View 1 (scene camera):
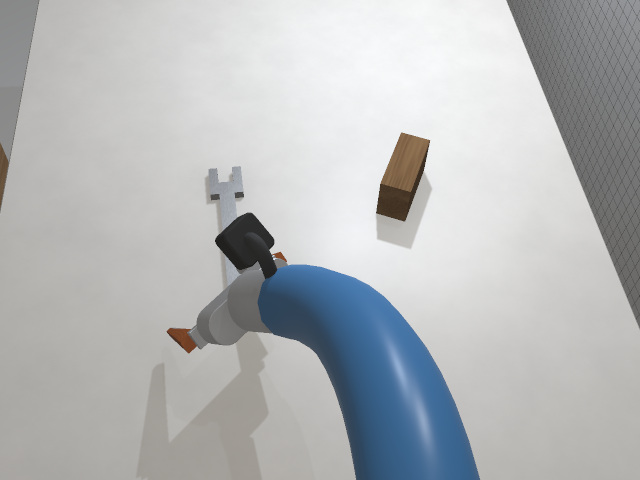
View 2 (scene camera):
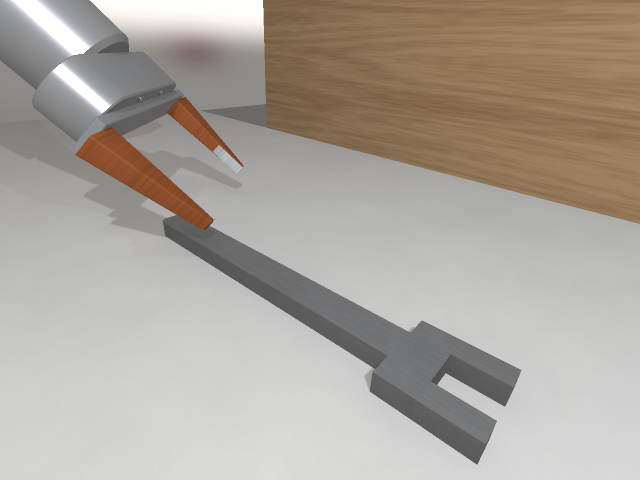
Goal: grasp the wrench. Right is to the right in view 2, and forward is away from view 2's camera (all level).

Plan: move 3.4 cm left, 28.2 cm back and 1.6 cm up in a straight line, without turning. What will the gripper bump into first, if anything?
The block
